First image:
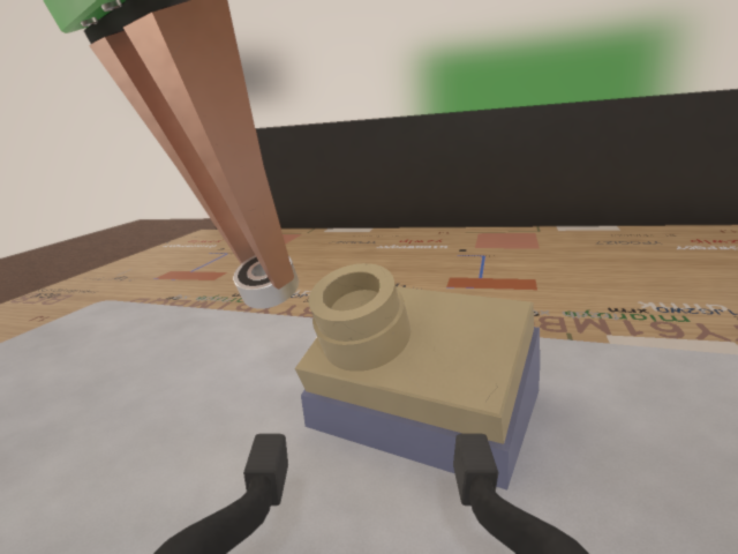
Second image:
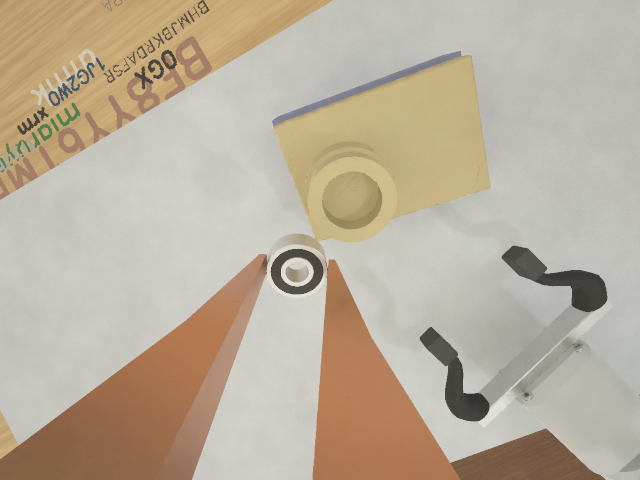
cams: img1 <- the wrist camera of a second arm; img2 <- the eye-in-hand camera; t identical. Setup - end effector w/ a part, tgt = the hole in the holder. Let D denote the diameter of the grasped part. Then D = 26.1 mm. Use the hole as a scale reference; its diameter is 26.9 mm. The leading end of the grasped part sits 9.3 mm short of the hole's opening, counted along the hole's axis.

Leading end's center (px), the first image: (270, 288)
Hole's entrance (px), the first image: (350, 290)
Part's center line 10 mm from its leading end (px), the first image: (263, 271)
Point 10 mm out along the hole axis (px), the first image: (345, 272)
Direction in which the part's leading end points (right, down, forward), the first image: [0.18, 0.76, 0.63]
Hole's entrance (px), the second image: (352, 201)
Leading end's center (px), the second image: (296, 260)
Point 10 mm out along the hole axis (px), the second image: (354, 209)
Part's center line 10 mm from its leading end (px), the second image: (297, 271)
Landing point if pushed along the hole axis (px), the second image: (298, 250)
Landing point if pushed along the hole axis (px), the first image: (278, 303)
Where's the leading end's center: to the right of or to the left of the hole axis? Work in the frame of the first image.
Left
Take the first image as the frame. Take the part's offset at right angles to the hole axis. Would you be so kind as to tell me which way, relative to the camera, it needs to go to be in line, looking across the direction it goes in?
Toward the camera
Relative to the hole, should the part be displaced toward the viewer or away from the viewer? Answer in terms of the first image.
Toward the viewer
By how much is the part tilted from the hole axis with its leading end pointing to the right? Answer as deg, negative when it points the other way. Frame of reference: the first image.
-2
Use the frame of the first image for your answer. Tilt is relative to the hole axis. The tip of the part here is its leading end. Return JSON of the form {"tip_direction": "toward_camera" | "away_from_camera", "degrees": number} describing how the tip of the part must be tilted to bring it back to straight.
{"tip_direction": "toward_camera", "degrees": 4}
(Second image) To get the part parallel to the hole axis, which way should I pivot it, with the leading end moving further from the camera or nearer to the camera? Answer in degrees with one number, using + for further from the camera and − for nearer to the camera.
0
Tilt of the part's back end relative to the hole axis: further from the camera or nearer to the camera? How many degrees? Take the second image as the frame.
0 deg
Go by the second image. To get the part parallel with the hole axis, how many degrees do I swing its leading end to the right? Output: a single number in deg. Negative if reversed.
4
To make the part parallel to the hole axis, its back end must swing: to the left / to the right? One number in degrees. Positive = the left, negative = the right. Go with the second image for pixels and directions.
4
